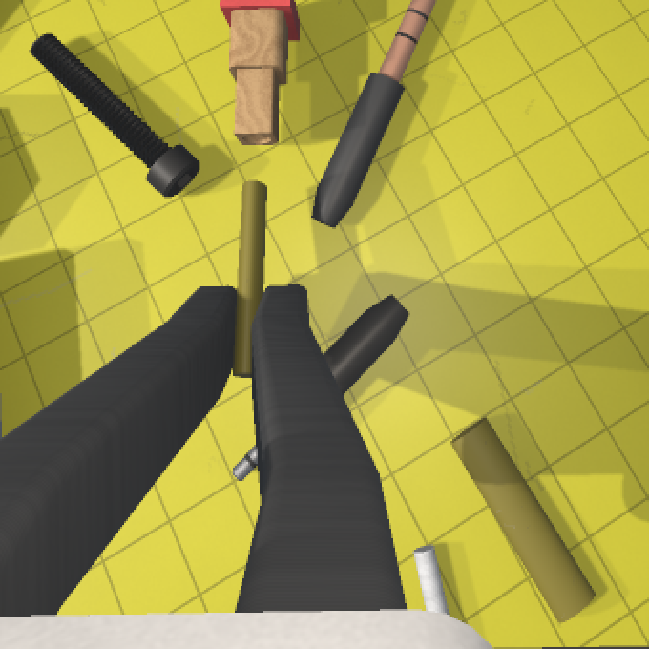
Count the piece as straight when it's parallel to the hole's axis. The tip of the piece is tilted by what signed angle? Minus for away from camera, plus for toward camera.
-9°
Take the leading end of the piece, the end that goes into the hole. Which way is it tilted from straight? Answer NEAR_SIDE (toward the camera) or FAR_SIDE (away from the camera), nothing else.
FAR_SIDE
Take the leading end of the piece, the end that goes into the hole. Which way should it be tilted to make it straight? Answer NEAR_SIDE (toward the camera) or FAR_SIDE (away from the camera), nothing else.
NEAR_SIDE
